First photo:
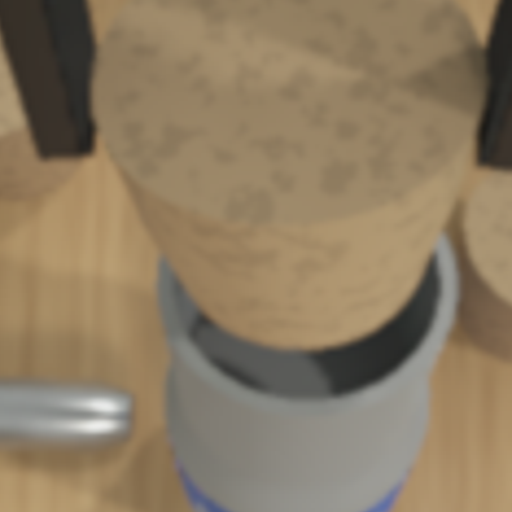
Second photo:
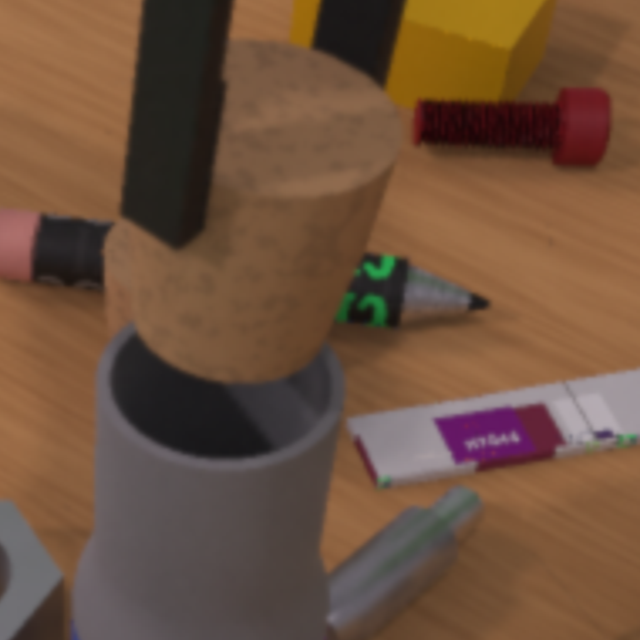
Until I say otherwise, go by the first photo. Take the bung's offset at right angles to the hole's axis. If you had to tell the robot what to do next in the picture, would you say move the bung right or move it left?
I'd say move it right.
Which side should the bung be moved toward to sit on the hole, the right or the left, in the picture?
right
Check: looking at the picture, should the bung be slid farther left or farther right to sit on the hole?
Farther right
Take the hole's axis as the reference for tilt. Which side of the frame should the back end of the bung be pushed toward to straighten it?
Right
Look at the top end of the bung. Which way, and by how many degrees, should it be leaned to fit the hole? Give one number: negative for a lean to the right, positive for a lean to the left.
-4.0°
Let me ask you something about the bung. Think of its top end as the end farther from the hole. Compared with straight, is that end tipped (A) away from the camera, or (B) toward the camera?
A
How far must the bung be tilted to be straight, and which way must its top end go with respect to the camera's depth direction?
3.1 degrees, top end toward the camera
